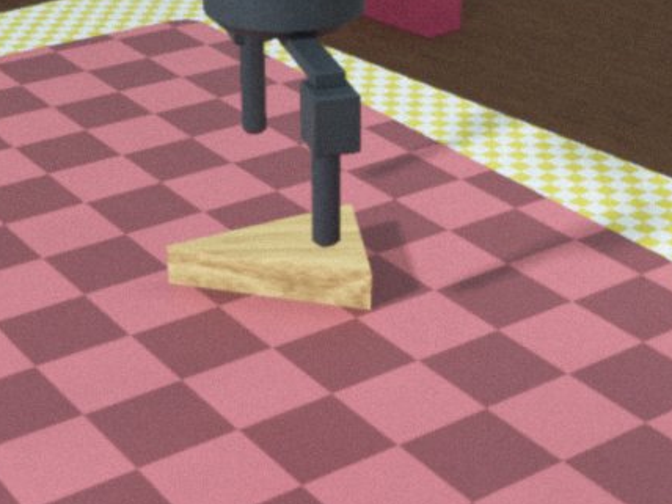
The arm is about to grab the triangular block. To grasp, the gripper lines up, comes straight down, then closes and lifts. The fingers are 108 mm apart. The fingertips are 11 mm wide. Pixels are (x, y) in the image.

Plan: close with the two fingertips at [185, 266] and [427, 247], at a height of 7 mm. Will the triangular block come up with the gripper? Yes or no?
No
